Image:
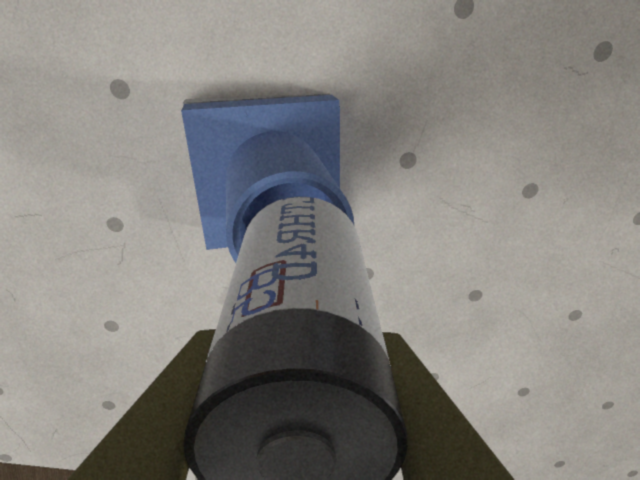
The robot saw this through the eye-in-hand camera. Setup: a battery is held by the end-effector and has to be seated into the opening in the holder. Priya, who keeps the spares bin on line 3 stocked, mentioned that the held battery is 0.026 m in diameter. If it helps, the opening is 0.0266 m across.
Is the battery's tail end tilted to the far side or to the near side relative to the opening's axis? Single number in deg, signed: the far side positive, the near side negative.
-3
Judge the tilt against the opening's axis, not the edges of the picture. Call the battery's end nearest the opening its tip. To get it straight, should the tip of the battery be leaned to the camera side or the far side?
Lean it 3° to the camera side.
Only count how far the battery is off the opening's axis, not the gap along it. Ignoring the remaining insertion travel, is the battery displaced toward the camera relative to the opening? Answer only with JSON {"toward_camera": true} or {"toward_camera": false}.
{"toward_camera": true}
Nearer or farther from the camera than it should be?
nearer
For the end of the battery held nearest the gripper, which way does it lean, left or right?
left
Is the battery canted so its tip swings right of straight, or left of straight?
Right
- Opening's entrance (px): (292, 233)
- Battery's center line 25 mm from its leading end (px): (300, 320)
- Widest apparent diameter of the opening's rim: 102 px
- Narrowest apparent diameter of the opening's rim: 90 px
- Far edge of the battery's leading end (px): (316, 296)
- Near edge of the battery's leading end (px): (285, 197)
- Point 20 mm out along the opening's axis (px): (305, 274)
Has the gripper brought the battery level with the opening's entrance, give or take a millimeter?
No
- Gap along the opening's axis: 16 mm
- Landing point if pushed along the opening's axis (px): (291, 220)
